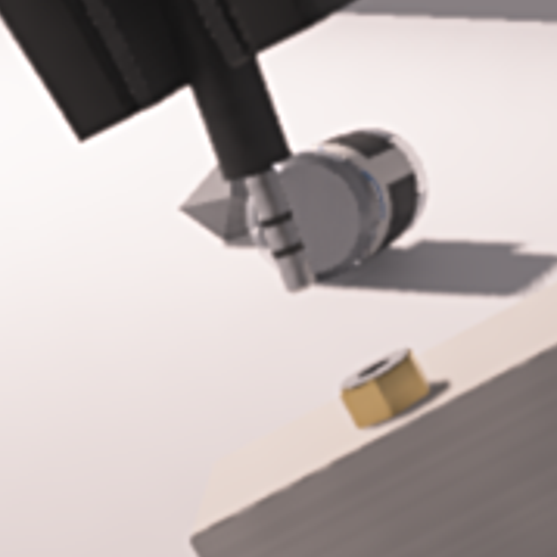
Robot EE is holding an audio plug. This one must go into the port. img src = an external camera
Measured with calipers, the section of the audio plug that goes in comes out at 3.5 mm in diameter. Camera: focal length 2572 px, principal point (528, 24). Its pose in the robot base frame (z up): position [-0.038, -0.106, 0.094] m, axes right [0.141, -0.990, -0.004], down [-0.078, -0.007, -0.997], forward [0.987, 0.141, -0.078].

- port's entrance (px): (373, 368)
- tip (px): (302, 289)
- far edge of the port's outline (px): (372, 365)
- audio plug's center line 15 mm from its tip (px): (255, 159)
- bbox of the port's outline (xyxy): [357, 359, 390, 378]
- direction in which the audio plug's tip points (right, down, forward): [0.33, 0.94, 0.11]

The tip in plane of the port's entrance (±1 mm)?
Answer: no
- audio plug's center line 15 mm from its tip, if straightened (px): (236, 167)
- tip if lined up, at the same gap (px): (325, 277)
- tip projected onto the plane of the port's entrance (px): (351, 380)

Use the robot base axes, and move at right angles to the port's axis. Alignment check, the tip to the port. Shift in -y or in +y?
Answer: -y

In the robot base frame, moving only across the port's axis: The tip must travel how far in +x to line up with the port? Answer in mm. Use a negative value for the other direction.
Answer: 0

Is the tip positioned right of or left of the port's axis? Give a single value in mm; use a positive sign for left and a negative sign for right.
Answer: 3

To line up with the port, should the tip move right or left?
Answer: right

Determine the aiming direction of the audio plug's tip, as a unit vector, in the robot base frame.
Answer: [0.08, -0.31, -0.95]

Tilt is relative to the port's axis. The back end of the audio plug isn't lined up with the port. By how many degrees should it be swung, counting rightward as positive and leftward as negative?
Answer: -8°

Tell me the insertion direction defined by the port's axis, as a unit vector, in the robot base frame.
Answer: [0.08, -0.45, -0.89]
